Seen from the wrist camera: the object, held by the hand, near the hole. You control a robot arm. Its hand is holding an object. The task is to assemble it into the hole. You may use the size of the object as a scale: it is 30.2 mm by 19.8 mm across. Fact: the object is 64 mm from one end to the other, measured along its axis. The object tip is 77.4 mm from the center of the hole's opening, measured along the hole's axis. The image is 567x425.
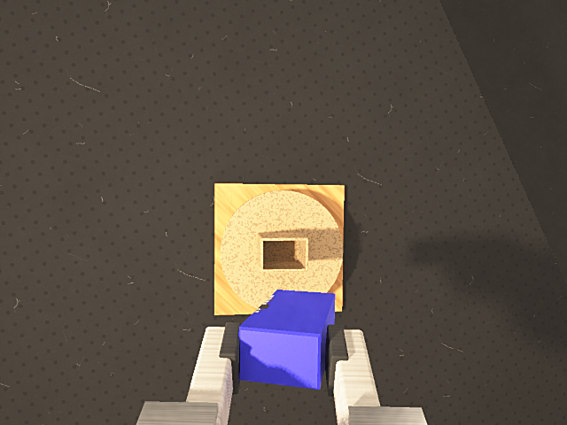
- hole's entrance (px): [284, 254]
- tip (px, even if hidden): [305, 309]
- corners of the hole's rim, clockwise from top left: [263, 240], [306, 240], [305, 268], [262, 269]
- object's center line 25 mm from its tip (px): [297, 324]
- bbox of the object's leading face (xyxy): [278, 290, 333, 329]
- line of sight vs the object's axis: 18.0°
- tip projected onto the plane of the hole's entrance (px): [285, 278]
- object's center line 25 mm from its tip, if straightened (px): [316, 326]
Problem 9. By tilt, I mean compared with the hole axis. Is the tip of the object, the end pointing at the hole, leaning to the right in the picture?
Yes
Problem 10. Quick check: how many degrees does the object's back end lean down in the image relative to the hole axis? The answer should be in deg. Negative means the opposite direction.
-1.0
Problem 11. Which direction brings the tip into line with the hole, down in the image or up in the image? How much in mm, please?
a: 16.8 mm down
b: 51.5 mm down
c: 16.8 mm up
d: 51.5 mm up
c
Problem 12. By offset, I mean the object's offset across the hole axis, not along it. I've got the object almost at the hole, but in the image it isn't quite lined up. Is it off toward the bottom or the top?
bottom
